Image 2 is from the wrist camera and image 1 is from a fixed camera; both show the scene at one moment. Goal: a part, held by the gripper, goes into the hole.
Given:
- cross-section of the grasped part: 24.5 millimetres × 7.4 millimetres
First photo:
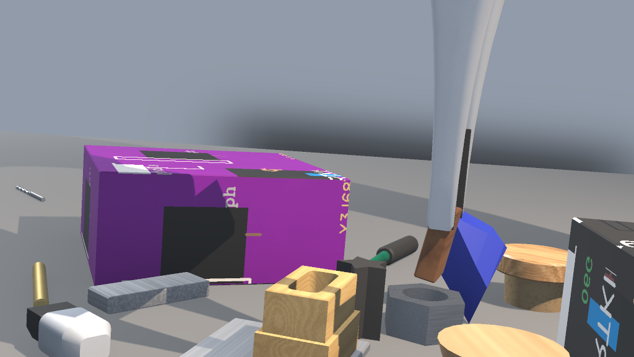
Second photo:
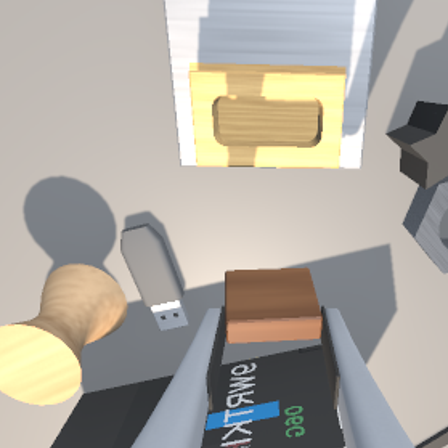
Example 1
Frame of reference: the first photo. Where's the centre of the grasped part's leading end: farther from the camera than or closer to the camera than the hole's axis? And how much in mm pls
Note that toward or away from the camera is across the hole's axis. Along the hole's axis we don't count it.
8.6 mm closer
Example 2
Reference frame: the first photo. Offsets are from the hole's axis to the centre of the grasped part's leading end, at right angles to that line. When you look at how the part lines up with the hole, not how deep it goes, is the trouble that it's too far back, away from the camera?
No
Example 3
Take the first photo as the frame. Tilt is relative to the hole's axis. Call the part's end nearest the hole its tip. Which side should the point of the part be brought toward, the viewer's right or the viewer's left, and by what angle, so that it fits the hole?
The viewer's right, 11°
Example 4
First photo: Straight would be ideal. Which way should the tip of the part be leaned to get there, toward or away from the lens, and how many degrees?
Away from the lens, 3°
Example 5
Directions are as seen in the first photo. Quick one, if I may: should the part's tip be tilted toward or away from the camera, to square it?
Away
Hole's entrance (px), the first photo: [313, 281]
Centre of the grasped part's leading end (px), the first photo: [428, 274]
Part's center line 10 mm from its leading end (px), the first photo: [437, 247]
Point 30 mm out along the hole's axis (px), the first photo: [320, 199]
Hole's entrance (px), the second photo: [268, 122]
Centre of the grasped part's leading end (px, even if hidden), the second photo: [267, 279]
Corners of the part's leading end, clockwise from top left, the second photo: [226, 270], [307, 268], [306, 286], [228, 289]
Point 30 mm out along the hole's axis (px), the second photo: [266, 134]
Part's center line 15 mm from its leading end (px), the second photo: [271, 309]
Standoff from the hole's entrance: 8.7 mm
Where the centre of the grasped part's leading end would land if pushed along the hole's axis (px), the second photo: [267, 268]
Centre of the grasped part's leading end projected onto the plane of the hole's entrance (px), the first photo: [426, 299]
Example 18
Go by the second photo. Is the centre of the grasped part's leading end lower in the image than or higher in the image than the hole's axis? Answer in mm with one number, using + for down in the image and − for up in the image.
40.8
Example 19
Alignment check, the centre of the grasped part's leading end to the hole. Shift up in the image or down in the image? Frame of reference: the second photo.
Up
